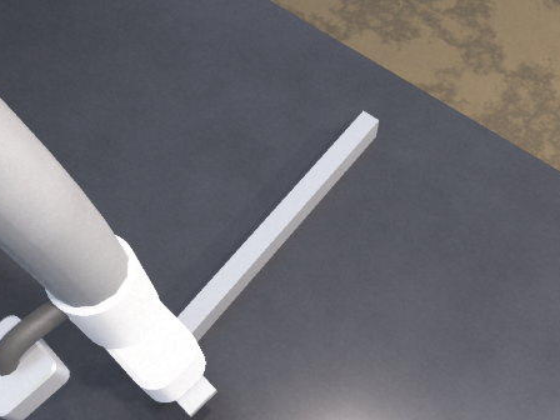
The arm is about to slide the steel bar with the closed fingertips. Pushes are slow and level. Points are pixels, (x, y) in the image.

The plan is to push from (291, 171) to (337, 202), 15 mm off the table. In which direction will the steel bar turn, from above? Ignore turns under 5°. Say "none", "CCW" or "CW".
CW
